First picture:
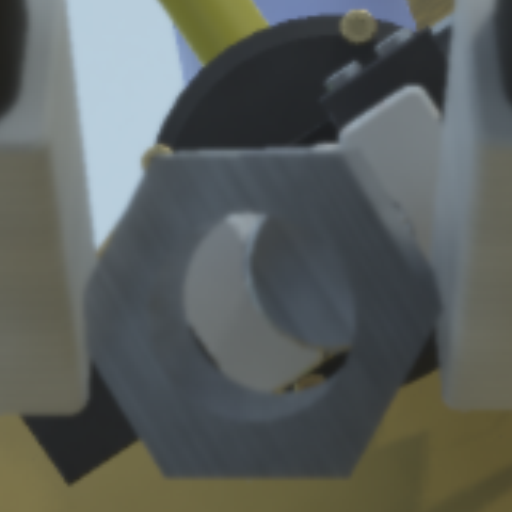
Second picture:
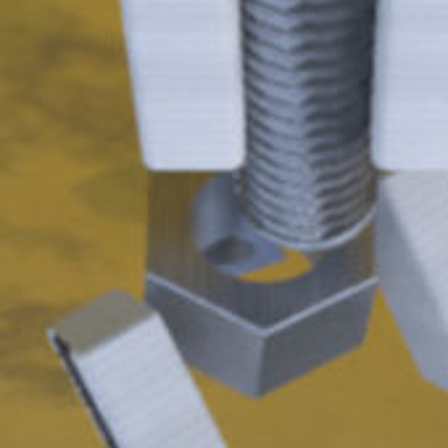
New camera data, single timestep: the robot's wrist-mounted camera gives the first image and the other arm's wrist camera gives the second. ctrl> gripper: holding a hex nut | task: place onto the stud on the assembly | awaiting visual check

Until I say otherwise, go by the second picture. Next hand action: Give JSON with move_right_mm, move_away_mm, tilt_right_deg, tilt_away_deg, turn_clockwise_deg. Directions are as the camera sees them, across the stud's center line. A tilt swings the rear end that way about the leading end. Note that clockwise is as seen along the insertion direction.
{"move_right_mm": 5.2, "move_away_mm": 0.3, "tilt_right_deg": 6, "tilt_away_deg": 3, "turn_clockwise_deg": 0}
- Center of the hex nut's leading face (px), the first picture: [277, 298]
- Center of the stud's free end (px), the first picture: [331, 265]
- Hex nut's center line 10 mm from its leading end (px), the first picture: [258, 312]
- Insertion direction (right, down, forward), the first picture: [0.02, -0.10, 0.99]
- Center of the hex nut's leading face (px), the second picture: [261, 221]
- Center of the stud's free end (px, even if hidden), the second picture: [308, 194]
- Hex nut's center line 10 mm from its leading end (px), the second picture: [255, 272]
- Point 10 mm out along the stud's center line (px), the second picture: [308, 244]
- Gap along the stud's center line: 4.6 mm
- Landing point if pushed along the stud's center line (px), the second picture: [260, 197]
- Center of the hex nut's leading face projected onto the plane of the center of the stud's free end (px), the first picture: [279, 293]
